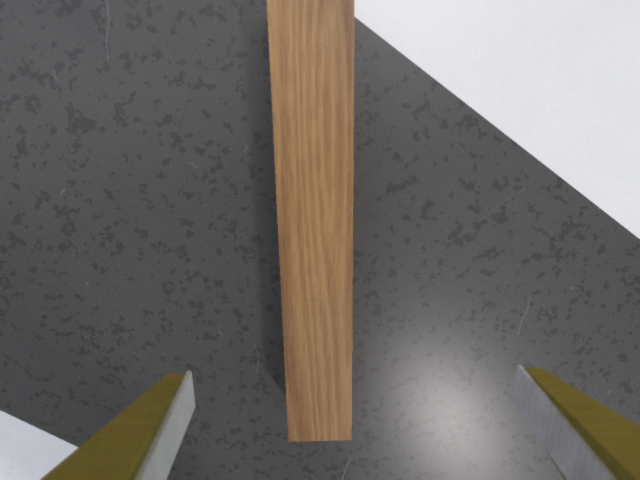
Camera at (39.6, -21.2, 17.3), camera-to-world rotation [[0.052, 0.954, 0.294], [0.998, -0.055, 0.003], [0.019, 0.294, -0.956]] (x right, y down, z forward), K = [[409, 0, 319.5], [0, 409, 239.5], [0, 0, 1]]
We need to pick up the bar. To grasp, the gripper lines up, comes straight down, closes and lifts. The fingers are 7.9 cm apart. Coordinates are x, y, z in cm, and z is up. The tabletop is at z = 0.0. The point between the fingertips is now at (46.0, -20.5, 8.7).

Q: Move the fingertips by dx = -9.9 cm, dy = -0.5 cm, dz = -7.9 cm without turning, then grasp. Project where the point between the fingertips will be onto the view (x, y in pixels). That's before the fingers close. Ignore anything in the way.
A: (310, 12)

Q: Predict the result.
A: It's held firmly, and lifts cleanly.
